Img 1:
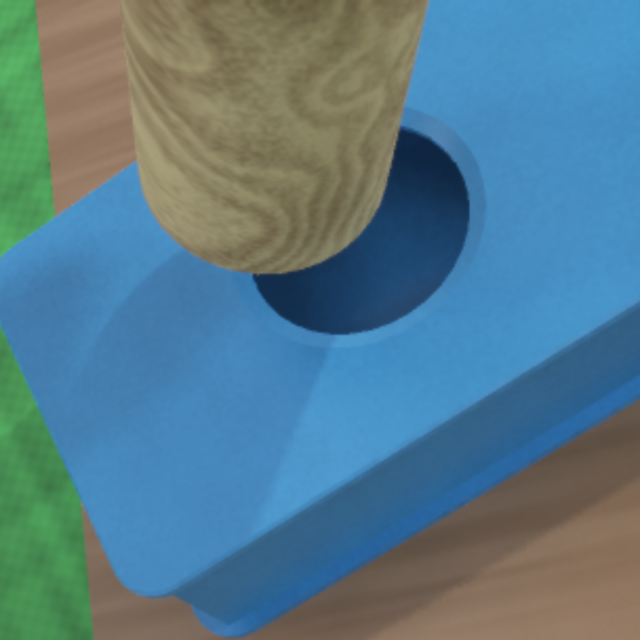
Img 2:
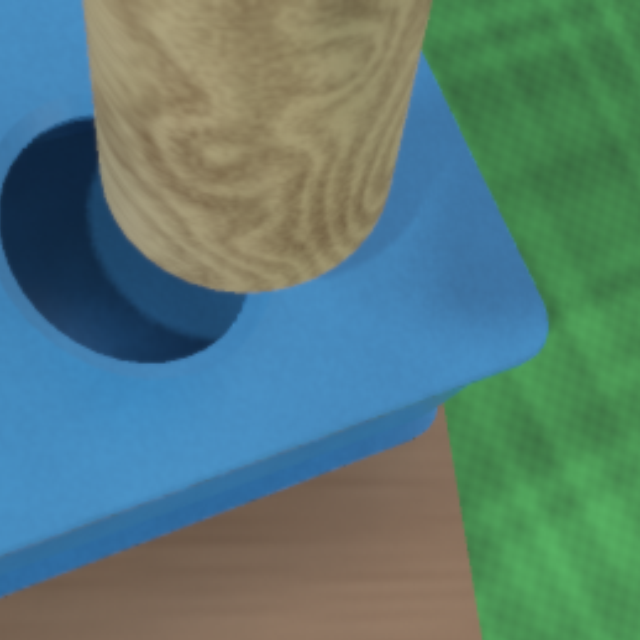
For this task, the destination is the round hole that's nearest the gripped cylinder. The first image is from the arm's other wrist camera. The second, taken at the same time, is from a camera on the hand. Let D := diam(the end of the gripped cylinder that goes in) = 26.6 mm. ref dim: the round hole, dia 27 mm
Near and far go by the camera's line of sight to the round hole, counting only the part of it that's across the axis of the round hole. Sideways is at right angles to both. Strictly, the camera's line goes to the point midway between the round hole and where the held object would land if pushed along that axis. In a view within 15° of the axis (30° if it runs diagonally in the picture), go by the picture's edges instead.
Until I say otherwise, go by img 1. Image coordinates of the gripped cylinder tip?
(262, 160)
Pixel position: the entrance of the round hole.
(352, 223)
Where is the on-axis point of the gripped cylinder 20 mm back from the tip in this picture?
(269, 45)
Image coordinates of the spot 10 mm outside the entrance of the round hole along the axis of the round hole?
(326, 181)
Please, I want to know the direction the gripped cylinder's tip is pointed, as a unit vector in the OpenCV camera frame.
[-0.01, 0.28, 0.96]
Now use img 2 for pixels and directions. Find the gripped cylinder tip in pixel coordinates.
(246, 160)
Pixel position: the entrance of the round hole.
(132, 232)
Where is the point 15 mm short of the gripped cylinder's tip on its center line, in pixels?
(252, 61)
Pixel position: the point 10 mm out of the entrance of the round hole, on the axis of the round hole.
(169, 184)
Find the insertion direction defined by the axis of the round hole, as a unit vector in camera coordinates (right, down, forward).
[-0.38, 0.25, 0.89]
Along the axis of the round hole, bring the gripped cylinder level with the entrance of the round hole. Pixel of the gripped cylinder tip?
(180, 242)
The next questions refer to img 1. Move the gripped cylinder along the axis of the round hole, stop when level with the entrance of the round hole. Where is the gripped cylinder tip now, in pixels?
(311, 230)
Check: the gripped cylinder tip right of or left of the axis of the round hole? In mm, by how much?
Left, 4.5 mm
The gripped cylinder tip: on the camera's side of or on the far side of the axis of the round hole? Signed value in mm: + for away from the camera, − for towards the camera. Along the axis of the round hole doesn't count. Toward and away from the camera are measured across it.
2.3
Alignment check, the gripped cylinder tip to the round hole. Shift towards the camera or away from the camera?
Towards
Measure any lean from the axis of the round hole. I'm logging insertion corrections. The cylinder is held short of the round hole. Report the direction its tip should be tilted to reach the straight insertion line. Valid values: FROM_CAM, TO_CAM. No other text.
TO_CAM
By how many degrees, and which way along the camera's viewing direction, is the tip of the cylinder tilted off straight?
11.0° away from the camera
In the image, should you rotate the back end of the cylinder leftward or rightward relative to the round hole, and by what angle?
Leftward, 18.9°
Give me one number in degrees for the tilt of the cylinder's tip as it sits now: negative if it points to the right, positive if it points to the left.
+18.9°
